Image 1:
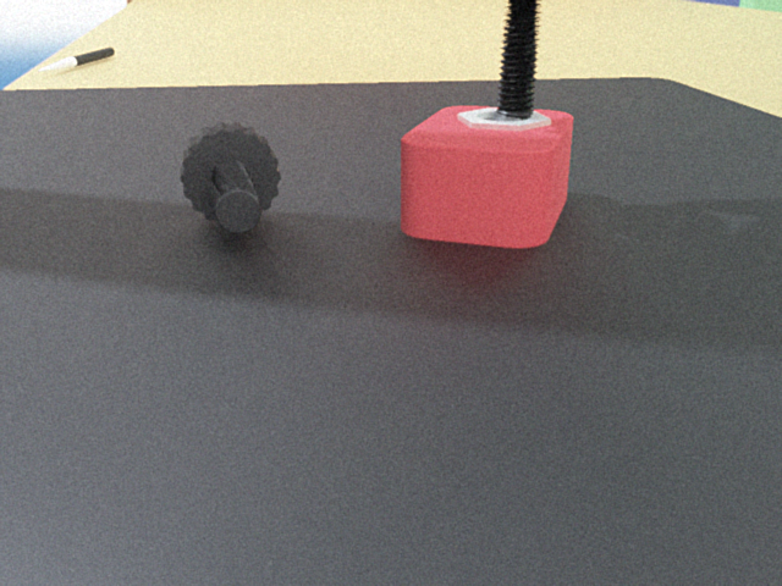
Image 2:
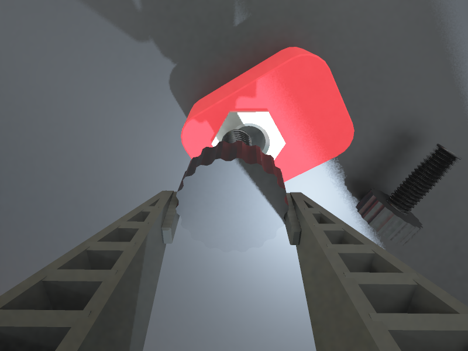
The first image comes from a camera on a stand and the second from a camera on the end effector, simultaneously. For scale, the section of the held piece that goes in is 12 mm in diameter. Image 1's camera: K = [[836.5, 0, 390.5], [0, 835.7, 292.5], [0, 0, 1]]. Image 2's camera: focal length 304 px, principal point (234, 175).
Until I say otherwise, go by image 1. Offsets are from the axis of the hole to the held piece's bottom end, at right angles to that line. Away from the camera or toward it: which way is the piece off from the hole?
away
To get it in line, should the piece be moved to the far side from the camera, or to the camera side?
To the camera side, 3.2 mm.
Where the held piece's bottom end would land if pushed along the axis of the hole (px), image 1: (514, 114)
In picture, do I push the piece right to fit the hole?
No
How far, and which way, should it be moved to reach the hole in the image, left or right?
3.3 mm left
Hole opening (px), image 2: (248, 143)
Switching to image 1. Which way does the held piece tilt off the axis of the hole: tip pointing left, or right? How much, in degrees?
1° left
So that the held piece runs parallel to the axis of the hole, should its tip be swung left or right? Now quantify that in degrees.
1° right
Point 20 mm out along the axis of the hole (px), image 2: (251, 166)
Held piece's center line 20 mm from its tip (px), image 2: (235, 165)
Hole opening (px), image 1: (503, 116)
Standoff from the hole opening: 0.4 mm
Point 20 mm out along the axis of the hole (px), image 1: (507, 48)
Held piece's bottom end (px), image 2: (236, 143)
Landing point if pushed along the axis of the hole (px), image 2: (236, 142)
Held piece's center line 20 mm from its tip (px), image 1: (520, 46)
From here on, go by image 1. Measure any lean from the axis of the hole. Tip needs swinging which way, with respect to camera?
Away from the camera.
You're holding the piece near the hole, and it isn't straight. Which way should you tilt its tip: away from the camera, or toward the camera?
away
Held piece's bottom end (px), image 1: (514, 113)
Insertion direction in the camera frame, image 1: [0.00, 0.92, 0.39]
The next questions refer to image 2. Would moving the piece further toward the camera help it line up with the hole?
No
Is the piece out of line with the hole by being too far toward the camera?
Yes
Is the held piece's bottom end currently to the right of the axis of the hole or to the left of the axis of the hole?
Left
